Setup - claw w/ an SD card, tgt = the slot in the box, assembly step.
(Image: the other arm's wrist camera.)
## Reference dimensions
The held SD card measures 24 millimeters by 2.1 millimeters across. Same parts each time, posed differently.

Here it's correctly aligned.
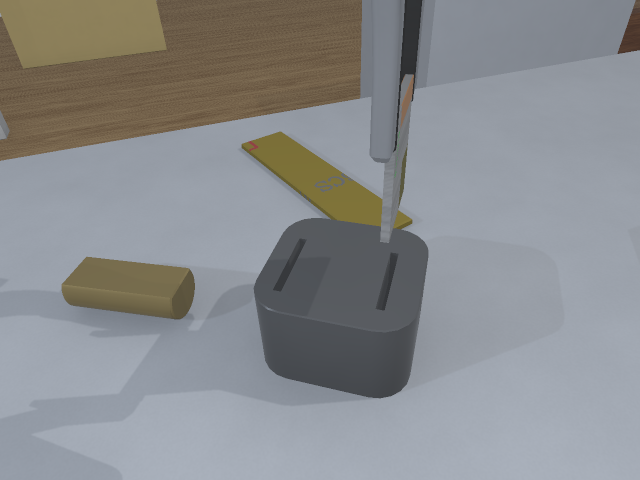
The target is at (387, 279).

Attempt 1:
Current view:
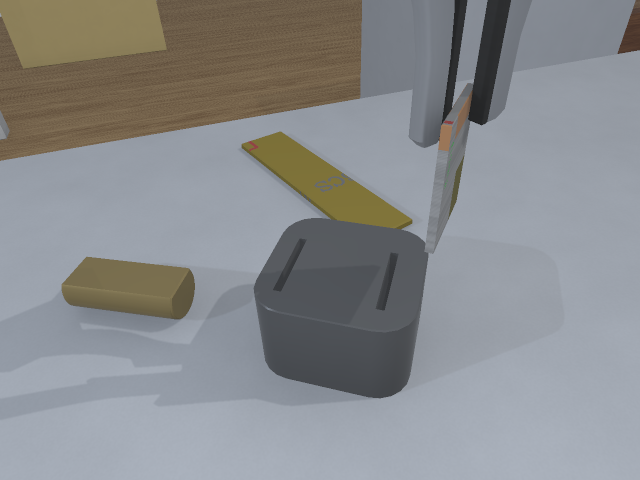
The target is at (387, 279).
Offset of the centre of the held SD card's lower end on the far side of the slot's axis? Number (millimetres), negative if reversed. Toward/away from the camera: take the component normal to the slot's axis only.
-1
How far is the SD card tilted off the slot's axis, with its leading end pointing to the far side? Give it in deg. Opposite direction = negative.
0.0
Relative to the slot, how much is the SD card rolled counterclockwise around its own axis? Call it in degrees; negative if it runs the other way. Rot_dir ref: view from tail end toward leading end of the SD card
-9.1
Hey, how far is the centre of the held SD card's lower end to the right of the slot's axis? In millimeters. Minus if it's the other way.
+12
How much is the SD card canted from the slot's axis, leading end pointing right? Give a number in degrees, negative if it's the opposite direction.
0.0
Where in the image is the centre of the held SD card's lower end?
(441, 225)
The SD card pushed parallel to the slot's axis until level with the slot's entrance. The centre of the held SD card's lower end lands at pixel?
(431, 287)
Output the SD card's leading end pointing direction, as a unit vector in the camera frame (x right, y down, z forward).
[0.03, 0.79, 0.62]
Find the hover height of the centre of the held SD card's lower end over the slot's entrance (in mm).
22 mm

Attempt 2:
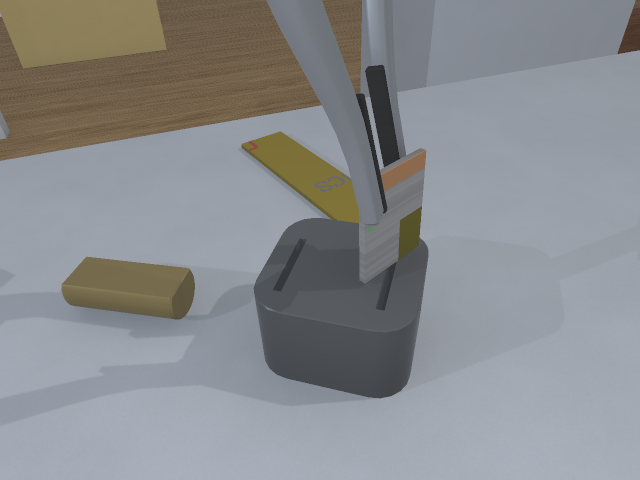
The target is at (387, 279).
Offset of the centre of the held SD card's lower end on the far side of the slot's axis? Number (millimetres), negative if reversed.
+6
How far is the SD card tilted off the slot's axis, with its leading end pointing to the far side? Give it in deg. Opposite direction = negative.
-1.8
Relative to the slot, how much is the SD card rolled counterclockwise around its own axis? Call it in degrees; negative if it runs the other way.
-30.9
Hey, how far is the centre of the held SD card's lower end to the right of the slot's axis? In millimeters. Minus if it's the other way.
0
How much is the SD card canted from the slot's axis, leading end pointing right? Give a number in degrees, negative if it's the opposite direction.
+1.9
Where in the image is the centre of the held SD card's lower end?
(390, 262)
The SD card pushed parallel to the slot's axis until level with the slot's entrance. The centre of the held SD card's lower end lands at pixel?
(390, 266)
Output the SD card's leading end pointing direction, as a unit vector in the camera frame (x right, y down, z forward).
[0.06, 0.81, 0.59]
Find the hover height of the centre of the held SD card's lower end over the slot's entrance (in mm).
2 mm

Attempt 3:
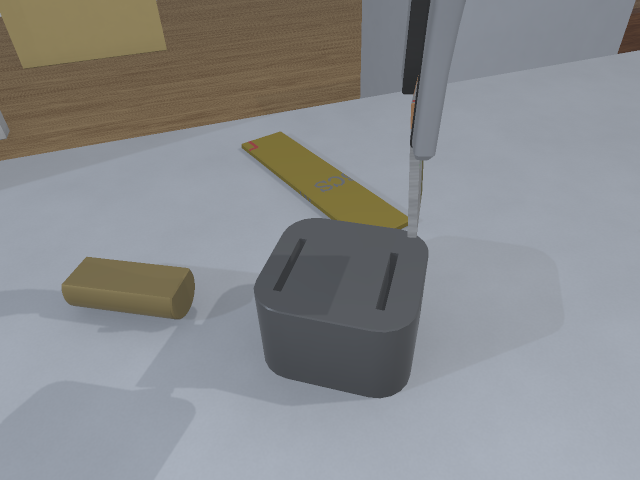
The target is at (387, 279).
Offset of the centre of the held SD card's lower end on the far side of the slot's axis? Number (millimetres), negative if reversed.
+1
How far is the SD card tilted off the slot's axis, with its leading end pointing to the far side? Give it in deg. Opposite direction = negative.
-5.0
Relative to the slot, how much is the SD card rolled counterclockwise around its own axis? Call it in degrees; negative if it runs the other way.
+3.1
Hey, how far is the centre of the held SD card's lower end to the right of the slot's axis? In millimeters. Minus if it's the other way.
+6
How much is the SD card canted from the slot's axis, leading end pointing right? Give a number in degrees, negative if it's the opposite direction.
+3.5
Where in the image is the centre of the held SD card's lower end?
(415, 212)
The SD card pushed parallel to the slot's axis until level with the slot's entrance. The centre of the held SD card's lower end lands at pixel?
(408, 278)
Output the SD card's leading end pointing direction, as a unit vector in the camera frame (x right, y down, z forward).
[0.08, 0.84, 0.54]
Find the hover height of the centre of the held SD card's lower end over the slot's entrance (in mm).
23 mm

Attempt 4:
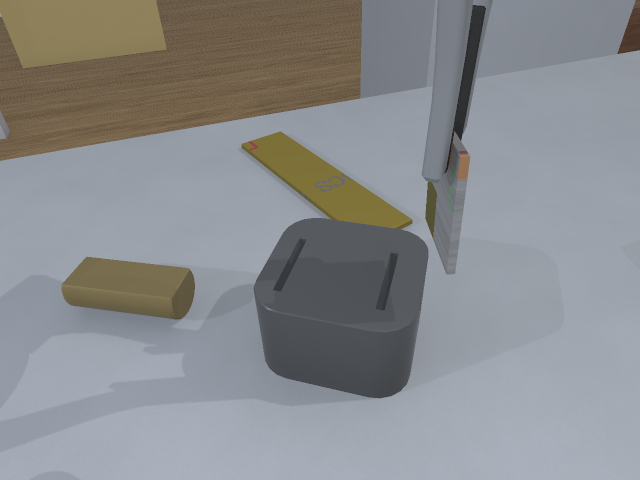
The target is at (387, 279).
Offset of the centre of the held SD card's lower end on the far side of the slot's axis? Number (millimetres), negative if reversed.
0
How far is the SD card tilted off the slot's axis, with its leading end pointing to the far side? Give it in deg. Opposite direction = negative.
-0.2
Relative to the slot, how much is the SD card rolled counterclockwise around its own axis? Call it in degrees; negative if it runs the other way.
+18.4
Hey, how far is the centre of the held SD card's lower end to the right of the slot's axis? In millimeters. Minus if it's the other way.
+13
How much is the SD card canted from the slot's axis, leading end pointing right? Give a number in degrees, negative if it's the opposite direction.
+2.5
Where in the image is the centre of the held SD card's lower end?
(438, 244)
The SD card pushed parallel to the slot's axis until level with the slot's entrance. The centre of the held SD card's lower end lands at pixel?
(432, 285)
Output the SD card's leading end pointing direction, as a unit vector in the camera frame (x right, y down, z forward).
[0.07, 0.79, 0.61]
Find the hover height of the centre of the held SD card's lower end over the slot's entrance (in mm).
15 mm

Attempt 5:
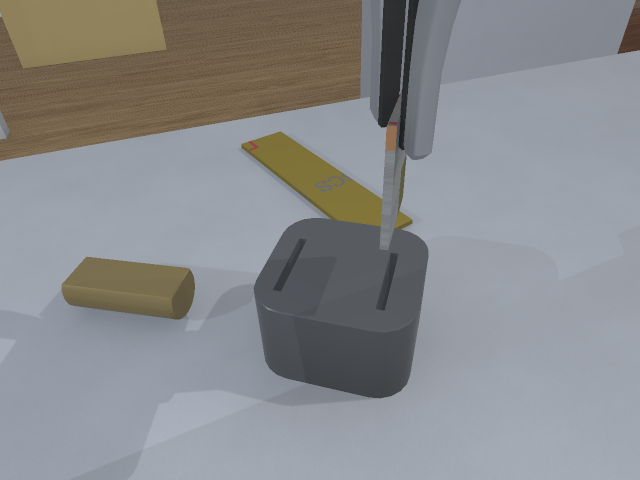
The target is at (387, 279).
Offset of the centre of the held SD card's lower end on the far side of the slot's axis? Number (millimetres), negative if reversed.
0
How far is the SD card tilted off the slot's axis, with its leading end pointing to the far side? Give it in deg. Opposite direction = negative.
0.0
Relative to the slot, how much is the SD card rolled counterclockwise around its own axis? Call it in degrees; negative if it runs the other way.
0.0
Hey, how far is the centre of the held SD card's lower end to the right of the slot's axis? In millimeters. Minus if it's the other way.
0
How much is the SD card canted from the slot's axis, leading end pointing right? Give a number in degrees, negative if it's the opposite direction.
0.0
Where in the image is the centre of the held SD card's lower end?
(392, 221)
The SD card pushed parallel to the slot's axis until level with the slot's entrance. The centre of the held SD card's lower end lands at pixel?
(387, 279)
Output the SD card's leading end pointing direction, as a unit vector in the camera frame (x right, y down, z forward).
[0.03, 0.79, 0.62]
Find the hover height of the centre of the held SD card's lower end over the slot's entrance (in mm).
20 mm

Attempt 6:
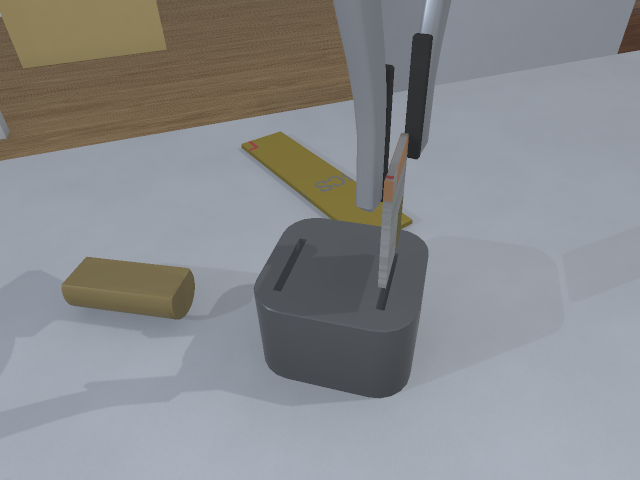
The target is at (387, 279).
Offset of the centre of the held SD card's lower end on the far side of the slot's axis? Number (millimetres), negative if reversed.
0
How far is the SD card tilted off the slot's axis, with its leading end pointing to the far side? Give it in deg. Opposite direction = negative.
-0.1
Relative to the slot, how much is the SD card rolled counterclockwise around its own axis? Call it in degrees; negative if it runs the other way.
0.0
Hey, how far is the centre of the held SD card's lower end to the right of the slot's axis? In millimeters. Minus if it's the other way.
0
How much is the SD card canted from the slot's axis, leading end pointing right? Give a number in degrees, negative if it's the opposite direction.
-0.1
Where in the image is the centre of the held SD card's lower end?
(389, 258)
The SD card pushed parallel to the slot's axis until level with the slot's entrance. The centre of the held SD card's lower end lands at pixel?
(388, 279)
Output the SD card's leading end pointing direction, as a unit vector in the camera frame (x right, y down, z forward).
[0.03, 0.79, 0.62]
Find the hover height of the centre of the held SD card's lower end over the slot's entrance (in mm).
8 mm
